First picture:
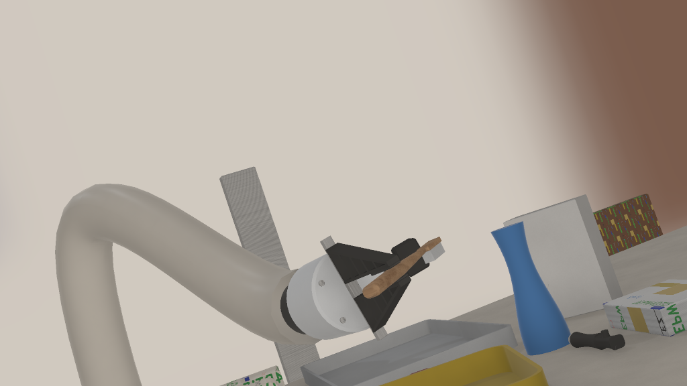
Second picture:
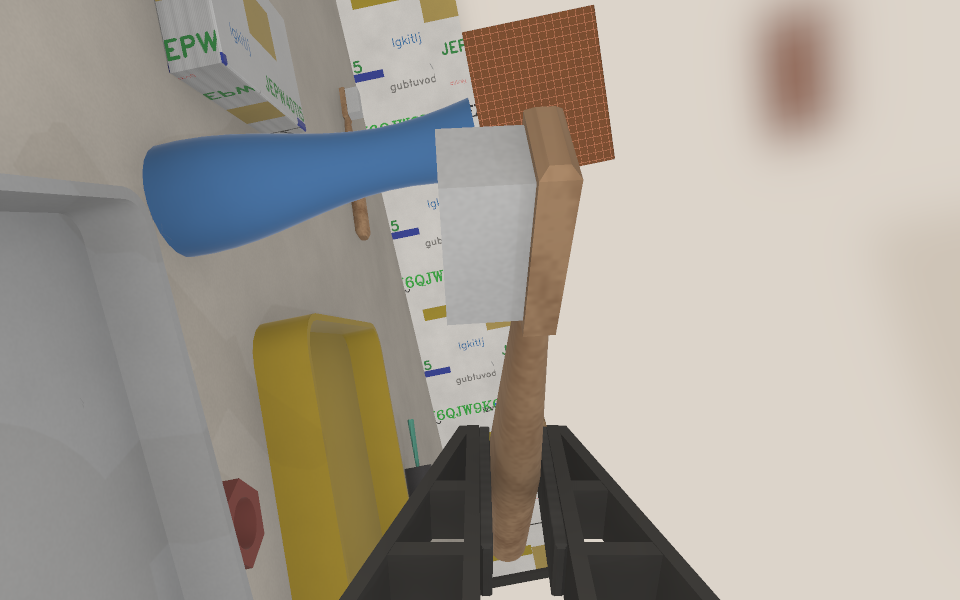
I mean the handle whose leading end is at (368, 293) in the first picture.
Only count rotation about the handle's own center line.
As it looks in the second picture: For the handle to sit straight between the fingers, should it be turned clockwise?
Yes
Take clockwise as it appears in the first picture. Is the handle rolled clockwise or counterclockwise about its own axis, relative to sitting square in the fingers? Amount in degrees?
Clockwise, 5°
